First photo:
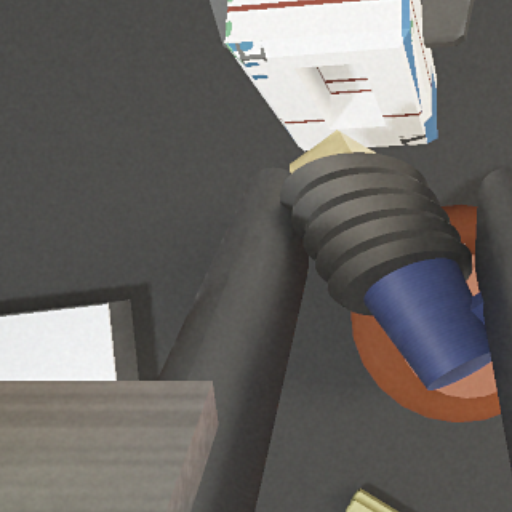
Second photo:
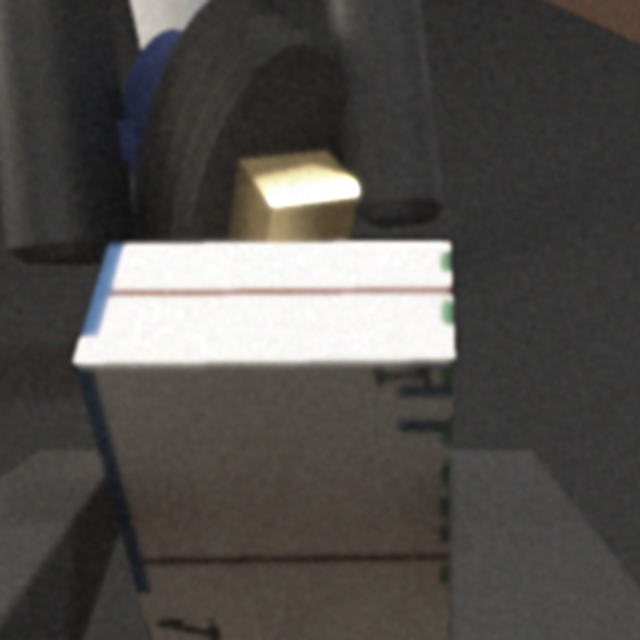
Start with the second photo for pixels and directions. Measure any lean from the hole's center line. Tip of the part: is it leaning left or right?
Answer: Right.

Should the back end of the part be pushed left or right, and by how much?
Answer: Right, 29°

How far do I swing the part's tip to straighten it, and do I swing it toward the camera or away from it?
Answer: 6°, away from the camera

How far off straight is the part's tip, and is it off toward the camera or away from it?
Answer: 6°, toward the camera

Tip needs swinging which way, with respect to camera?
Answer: Away from the camera.
